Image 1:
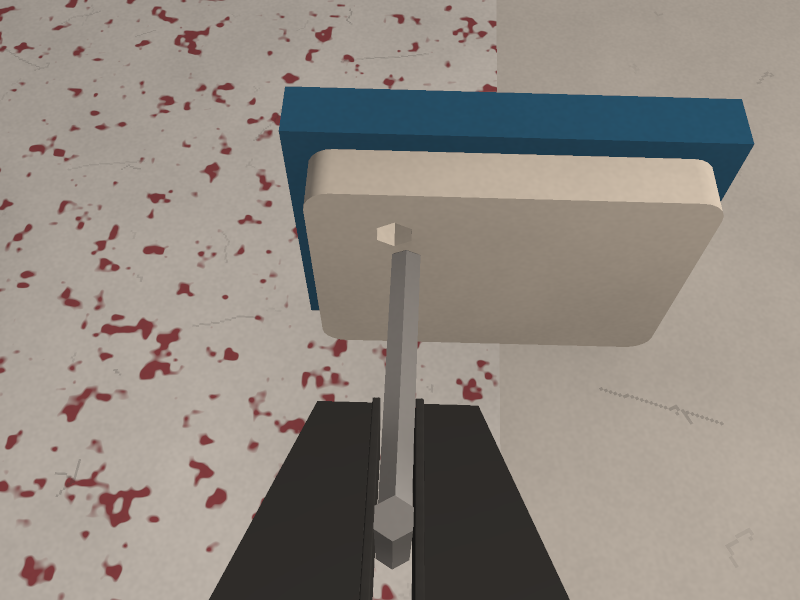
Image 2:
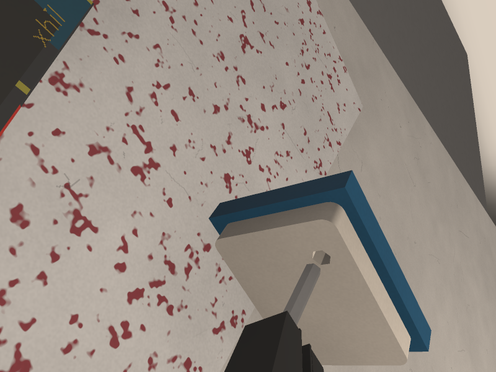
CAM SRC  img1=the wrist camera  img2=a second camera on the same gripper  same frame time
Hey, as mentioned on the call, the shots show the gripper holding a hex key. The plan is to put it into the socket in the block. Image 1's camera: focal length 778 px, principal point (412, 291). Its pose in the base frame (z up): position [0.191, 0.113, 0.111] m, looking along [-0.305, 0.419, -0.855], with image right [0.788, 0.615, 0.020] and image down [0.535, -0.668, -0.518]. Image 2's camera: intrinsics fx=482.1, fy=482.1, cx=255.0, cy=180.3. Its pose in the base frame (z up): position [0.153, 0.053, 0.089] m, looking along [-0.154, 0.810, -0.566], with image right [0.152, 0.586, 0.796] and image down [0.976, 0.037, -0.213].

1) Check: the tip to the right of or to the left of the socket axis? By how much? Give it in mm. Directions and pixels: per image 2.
left, 0.7 mm
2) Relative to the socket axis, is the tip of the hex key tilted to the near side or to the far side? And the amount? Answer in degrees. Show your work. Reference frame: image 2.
Tip at (313, 268)
10 mm back along its center line: (299, 298)
If it were straight, that would be at (301, 298)
The difference has a component of 0.3 px to the far side
At about 2.75 px/mm, that's 0.3 / 2.75 = 0.1 mm
Its rear end leans asin(0.1 / 10) = 1° that way, so its tip points to the near side
Final answer: near side, 1 deg
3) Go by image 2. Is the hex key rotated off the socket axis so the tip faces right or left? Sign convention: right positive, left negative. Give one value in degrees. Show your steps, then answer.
Tip at (313, 268)
10 mm back along its center line: (299, 298)
If it were straight, that would be at (301, 298)
The difference has a component of 1.7 px left
At about 4.45 px/mm, that's 1.7 / 4.45 = 0.4 mm
Its rear end leans asin(0.4 / 10) = 2° that way, so its tip points right
Final answer: 2
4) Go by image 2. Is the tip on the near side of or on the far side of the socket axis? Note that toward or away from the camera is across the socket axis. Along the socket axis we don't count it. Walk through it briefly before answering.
Image 2: tip at (313, 268), socket at (321, 257)
Image 1: tip at (406, 257), socket at (394, 234)
Let g be the gap along the axis, d the offset away from image 2's camera, and s the offset to the right in image 2
s ≈ -0.7 mm
In image 2 it looks 3.2 mm out along the axis: 0.73 g + 0.69 d = 3.2
In image 1 it looks 1.6 mm across the axis (right is positive): 0.76 d + 0.65 s = 1.6
Solving: g = 1.8 mm, d = 2.7 mm
Final answer: far side
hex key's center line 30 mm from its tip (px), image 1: (395, 495)
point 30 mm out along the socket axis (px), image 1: (385, 468)
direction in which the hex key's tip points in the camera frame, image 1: [0.03, -0.87, 0.49]
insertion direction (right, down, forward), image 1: [0.02, -0.86, 0.52]
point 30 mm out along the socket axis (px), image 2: (279, 360)
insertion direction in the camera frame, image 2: [0.38, -0.56, 0.74]
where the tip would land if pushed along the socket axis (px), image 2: (315, 263)
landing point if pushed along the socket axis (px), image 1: (406, 245)
